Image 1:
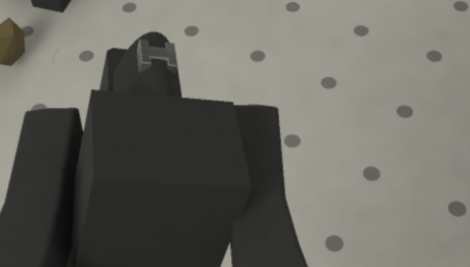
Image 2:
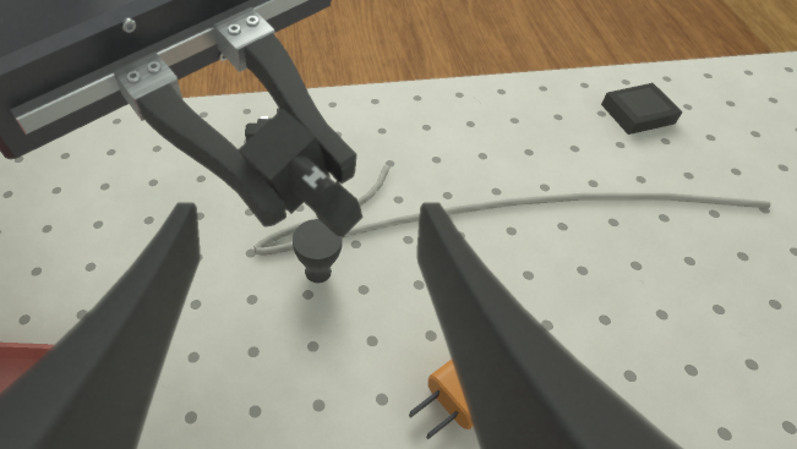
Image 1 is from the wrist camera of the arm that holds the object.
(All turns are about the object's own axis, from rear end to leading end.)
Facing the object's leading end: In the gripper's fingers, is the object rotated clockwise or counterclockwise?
counterclockwise
